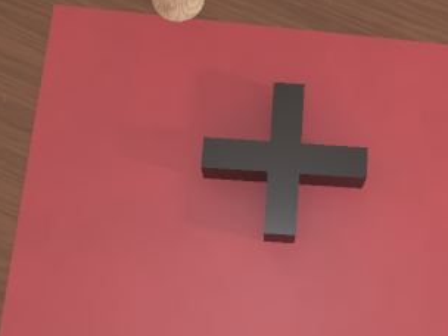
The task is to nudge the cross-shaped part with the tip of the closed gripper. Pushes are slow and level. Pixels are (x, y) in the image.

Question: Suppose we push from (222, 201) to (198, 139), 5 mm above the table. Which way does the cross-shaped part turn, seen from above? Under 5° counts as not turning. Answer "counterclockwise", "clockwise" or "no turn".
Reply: clockwise
